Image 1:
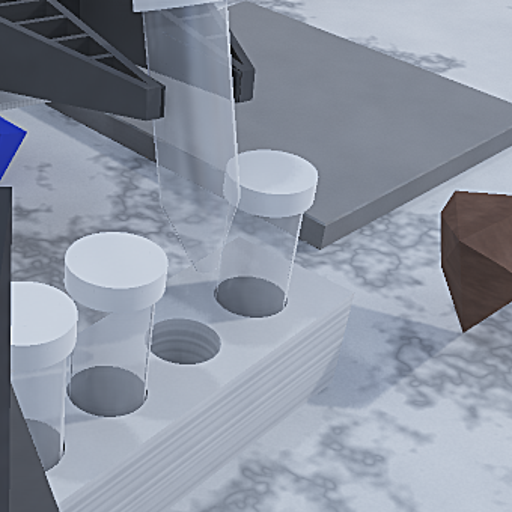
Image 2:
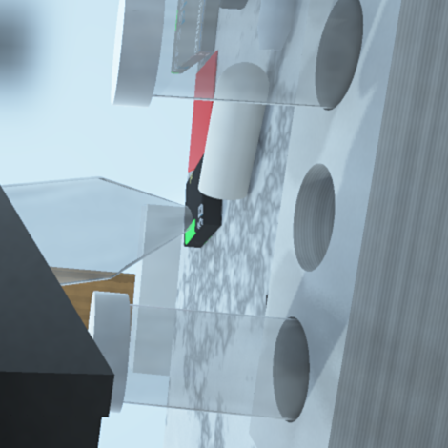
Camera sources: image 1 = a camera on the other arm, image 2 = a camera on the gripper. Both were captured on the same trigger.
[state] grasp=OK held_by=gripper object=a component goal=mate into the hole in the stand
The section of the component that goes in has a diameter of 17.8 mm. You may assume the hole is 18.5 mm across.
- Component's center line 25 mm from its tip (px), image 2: (51, 233)
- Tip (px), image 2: (186, 218)
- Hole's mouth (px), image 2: (312, 217)
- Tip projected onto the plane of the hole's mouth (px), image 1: (196, 341)
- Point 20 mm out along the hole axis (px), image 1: (191, 271)
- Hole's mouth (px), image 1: (182, 340)
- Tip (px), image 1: (205, 270)
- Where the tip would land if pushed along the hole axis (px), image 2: (305, 227)
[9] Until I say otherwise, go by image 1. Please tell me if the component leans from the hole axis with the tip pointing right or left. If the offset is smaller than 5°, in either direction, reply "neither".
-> Right
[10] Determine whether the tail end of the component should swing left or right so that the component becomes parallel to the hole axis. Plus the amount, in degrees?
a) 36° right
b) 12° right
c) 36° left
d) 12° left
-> b
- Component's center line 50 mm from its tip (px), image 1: (187, 41)
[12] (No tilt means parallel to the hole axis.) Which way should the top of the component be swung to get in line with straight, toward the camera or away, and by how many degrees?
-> Toward the camera, 18°
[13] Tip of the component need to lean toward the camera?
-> No
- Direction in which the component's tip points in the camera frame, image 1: [0.13, 0.92, 0.37]
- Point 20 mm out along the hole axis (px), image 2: (192, 208)
